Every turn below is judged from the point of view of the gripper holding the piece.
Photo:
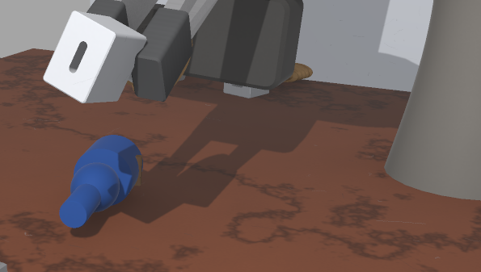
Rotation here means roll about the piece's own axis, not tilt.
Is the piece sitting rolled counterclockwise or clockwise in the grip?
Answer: counterclockwise

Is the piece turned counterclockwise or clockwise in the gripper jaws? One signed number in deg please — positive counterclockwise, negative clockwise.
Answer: 18
